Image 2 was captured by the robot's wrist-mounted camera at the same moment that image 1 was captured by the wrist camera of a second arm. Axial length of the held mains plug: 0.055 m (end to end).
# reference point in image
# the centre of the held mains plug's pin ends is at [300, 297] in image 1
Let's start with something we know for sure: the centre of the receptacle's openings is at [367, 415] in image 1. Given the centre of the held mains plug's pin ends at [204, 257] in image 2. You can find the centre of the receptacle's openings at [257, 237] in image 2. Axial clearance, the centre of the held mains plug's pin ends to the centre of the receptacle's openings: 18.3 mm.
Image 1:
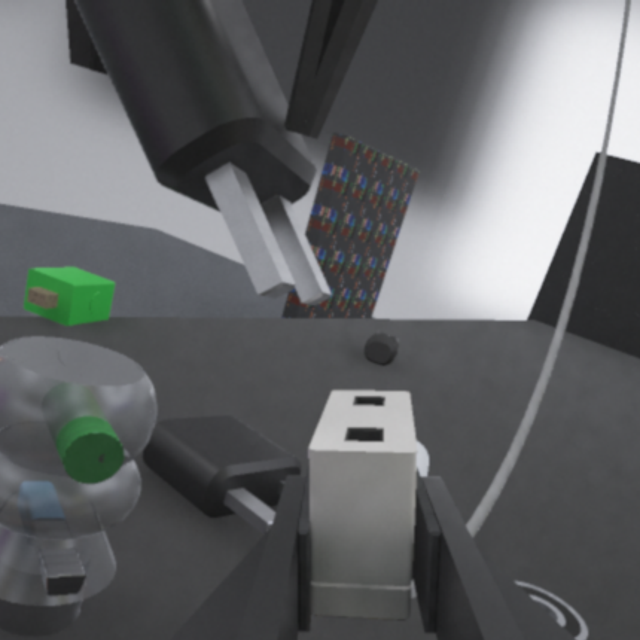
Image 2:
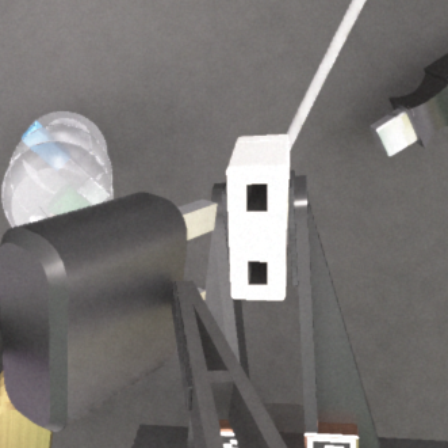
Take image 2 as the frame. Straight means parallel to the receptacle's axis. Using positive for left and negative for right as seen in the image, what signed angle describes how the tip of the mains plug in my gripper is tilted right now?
-27°

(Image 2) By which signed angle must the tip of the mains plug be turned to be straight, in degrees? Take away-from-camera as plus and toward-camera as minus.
-5°

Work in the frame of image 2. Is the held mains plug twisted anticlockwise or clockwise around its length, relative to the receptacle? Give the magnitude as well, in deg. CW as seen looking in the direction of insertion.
7° clockwise

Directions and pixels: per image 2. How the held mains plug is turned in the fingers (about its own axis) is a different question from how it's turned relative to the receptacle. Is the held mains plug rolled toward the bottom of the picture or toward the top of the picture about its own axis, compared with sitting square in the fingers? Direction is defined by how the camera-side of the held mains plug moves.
Down

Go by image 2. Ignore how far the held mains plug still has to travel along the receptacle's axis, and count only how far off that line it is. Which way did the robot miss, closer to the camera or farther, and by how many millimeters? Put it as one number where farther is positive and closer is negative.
-1 mm

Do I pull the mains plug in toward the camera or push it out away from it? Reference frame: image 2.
Push it out away from the camera, 1 mm.

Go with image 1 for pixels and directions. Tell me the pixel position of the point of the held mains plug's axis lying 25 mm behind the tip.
[234, 151]

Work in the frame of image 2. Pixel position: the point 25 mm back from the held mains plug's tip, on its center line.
[135, 288]

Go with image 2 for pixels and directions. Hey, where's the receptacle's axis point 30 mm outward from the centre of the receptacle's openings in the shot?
[246, 298]

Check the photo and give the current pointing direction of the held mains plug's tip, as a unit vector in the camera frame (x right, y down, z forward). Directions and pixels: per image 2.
[0.68, -0.31, 0.67]

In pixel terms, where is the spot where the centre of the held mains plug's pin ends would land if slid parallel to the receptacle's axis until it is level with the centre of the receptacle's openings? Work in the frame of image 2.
[214, 225]

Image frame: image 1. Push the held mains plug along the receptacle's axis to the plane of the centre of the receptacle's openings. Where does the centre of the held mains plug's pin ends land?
[301, 409]

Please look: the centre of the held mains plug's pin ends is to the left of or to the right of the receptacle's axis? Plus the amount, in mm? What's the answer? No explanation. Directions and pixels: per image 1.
11 mm left
